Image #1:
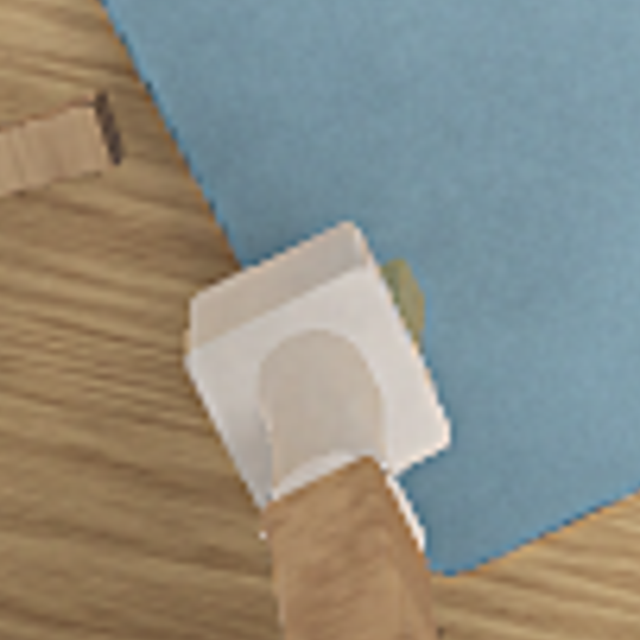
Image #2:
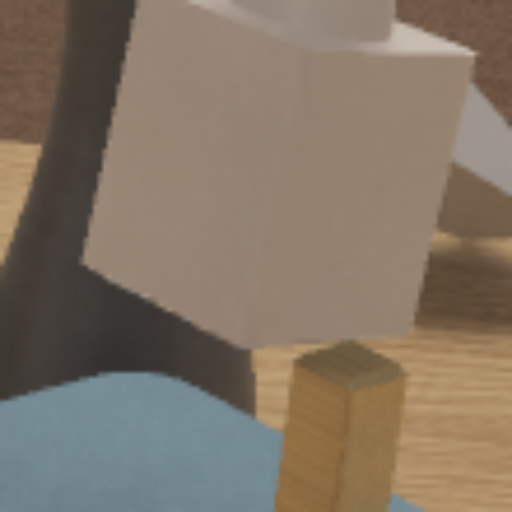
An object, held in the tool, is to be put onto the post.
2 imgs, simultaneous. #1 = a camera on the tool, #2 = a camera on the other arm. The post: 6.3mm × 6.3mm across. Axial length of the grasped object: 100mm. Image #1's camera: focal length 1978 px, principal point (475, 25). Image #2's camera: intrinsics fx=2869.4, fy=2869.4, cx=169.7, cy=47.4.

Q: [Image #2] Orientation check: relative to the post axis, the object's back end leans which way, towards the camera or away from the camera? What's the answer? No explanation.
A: away
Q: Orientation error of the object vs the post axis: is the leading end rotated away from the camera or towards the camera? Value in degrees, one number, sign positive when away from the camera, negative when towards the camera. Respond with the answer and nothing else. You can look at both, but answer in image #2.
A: -6
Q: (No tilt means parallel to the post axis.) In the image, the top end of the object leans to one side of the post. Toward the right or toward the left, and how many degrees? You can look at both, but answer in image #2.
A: Toward the right, 5°
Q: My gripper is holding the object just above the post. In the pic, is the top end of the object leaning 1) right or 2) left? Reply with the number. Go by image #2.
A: 1
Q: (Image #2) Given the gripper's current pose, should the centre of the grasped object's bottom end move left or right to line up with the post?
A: right
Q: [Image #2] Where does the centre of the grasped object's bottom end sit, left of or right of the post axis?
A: left
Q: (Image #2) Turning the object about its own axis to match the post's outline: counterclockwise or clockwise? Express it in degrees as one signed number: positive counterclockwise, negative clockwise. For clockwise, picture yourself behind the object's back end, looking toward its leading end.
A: 1
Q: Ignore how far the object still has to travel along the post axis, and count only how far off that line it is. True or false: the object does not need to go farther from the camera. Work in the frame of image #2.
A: True
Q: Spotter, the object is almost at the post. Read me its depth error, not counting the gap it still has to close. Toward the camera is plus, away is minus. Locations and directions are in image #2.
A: -3 mm
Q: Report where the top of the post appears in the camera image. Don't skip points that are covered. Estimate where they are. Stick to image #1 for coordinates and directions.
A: (378, 387)
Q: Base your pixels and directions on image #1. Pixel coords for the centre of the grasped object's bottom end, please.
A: (309, 339)
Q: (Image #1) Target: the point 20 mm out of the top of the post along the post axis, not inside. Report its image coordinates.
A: (368, 461)
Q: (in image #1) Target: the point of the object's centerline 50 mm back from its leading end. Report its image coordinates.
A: (338, 505)
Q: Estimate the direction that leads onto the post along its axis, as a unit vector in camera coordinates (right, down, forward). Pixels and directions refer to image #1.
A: [0.00, -0.16, 0.99]
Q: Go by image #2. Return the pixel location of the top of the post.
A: (352, 358)
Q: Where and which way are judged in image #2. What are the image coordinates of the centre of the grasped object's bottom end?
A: (245, 300)
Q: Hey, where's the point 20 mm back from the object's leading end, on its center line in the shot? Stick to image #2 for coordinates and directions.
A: (304, 38)
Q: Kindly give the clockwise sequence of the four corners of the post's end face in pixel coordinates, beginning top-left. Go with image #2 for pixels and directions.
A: (304, 352), (351, 339), (400, 364), (353, 378)
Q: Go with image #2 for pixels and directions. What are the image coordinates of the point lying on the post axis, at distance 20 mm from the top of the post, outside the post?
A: (389, 98)
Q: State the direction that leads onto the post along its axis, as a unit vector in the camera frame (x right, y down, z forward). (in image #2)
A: [-0.11, 0.95, 0.29]
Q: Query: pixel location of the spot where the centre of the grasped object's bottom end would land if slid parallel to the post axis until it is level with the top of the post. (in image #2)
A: (241, 327)
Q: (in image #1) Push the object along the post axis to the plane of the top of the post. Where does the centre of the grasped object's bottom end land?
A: (311, 332)
